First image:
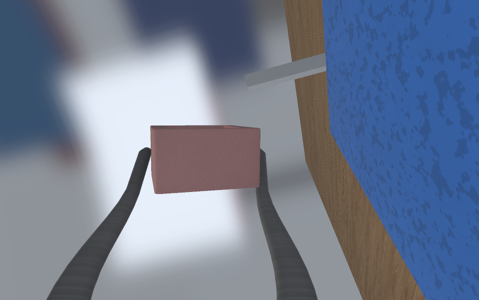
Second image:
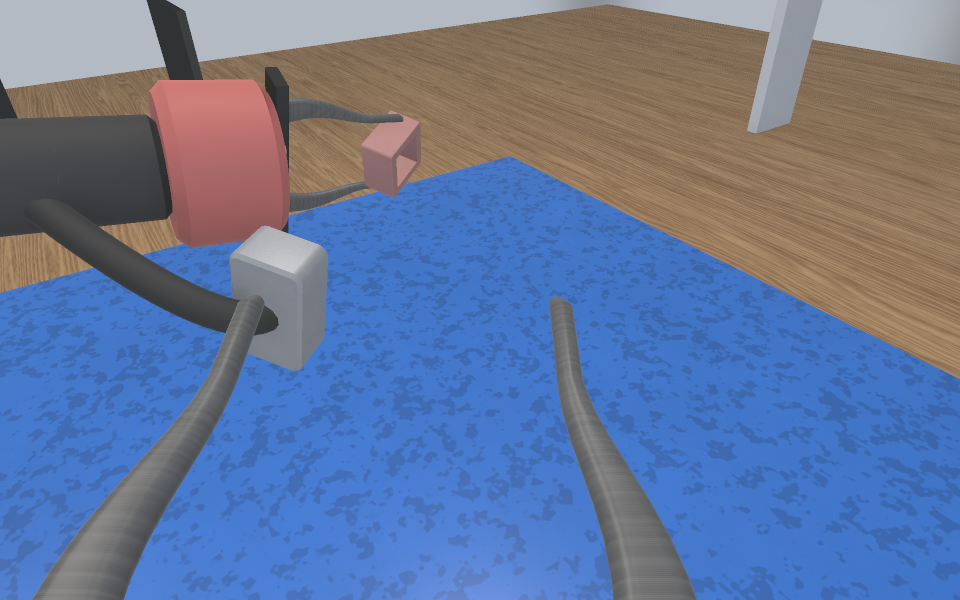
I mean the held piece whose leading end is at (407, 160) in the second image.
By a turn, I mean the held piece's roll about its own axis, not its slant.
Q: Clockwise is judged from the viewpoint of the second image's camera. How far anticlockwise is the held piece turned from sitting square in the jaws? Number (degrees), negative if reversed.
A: 18.0
